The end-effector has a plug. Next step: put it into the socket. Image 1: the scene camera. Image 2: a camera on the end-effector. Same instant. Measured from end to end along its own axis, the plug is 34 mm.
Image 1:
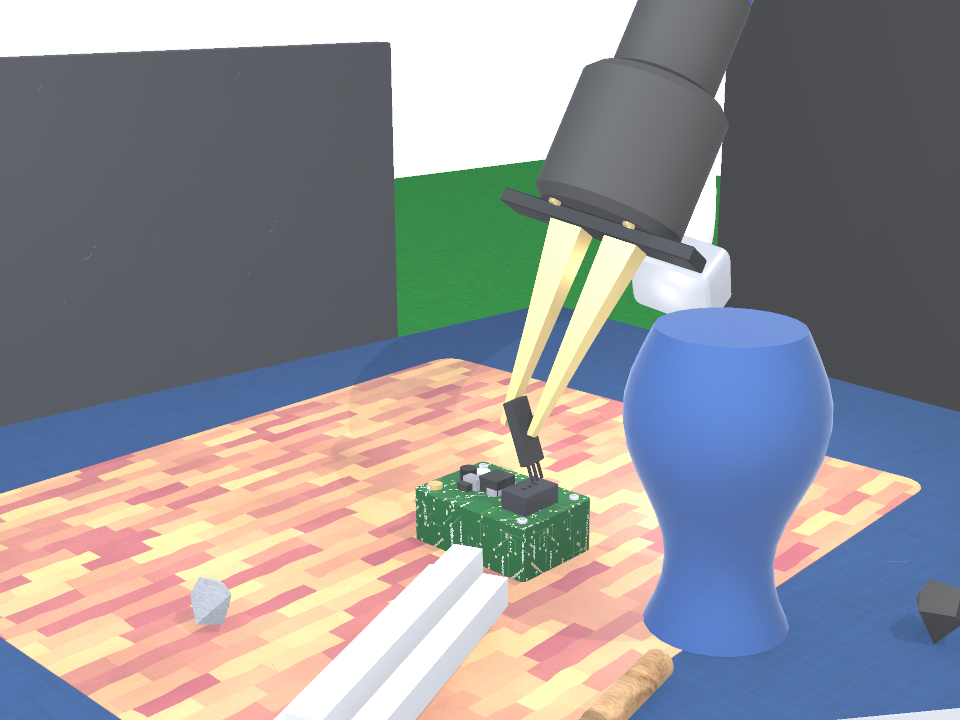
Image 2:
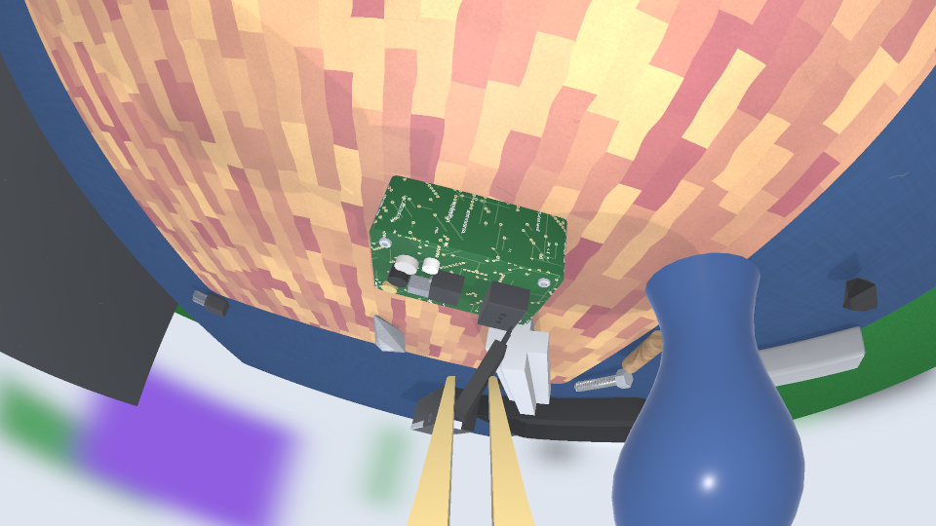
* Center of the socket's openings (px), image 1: (529, 486)
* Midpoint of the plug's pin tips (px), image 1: (537, 480)
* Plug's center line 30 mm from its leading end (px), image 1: (517, 409)
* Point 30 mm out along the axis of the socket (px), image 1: (530, 416)
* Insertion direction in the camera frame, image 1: [0.00, 0.96, 0.29]
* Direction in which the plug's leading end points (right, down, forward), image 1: [0.27, 0.96, 0.06]
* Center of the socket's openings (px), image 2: (500, 318)
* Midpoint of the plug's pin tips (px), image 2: (510, 330)
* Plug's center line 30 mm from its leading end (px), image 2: (465, 404)
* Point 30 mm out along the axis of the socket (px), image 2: (485, 403)
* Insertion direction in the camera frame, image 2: [0.19, -0.83, 0.52]
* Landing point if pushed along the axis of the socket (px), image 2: (511, 321)
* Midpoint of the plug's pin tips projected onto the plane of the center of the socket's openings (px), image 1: (537, 488)
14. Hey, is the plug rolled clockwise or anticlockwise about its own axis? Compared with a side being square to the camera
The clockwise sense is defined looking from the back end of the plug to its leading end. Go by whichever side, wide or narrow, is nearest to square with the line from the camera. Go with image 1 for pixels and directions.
Clockwise
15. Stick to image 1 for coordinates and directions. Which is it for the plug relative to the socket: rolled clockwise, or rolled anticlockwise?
Anticlockwise
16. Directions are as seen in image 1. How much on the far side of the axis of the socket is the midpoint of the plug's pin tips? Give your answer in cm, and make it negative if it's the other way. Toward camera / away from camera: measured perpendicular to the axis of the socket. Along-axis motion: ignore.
-0.27
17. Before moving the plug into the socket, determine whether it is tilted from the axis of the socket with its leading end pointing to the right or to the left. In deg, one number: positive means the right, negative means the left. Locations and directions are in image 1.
+15.9
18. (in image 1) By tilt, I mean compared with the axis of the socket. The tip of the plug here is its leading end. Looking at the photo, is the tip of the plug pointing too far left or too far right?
It's pointing too far right.
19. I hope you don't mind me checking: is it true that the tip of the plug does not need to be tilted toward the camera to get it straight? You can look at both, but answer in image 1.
Yes
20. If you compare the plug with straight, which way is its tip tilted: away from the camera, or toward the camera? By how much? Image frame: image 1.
Toward the camera, 12.4 degrees
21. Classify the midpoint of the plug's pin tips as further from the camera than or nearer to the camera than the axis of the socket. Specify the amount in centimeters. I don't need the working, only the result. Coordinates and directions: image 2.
Further, 0.08 cm
